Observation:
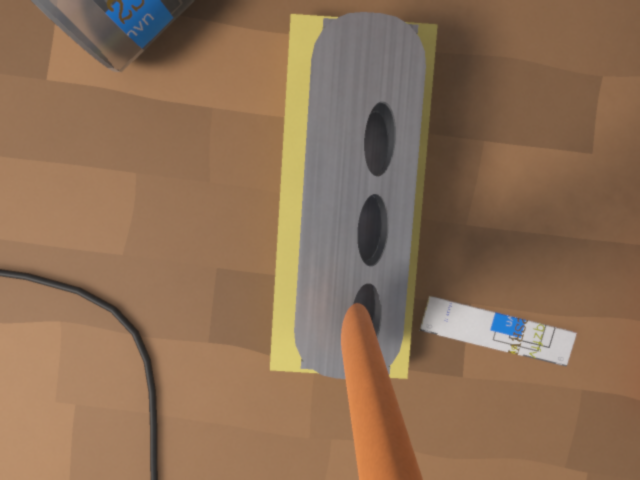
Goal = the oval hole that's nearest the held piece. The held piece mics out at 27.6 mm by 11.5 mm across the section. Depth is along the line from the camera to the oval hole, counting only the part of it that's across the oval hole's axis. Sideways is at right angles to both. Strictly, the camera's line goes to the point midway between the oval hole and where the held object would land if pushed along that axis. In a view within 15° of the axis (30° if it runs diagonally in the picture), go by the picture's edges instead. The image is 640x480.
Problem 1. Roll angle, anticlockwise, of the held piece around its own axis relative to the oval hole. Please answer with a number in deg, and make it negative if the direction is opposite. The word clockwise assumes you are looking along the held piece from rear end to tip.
6
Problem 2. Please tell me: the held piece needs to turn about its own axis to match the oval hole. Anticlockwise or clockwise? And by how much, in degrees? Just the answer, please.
Clockwise, 6 degrees
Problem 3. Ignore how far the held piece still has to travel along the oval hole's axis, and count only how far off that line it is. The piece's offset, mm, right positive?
-5.9 mm
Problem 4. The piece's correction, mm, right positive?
5.9 mm
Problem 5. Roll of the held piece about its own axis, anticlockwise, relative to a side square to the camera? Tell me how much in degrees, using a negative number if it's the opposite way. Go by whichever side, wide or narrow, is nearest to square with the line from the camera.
-11
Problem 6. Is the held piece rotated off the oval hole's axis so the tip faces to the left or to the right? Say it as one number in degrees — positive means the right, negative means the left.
3
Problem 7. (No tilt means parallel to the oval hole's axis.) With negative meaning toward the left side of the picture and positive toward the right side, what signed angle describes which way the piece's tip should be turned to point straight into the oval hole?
-3°
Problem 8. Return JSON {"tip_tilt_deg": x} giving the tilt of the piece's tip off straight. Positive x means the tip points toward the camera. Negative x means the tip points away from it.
{"tip_tilt_deg": 8}
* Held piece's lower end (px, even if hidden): (357, 339)
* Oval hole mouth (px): (366, 318)
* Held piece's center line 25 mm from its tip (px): (365, 376)
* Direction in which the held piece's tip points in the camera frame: [-0.01, -0.22, 0.98]
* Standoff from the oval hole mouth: 18.0 mm
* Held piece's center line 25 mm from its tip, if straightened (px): (365, 364)
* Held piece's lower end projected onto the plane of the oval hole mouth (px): (352, 325)
